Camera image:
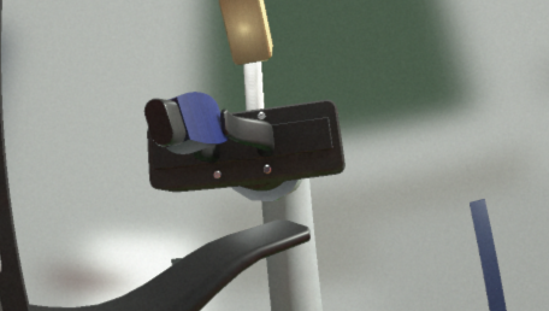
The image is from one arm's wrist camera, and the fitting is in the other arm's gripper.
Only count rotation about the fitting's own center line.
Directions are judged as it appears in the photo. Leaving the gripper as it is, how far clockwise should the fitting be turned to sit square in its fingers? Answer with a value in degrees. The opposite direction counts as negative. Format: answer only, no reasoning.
12
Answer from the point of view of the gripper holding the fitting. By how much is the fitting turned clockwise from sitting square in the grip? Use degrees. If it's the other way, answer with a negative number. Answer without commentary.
12
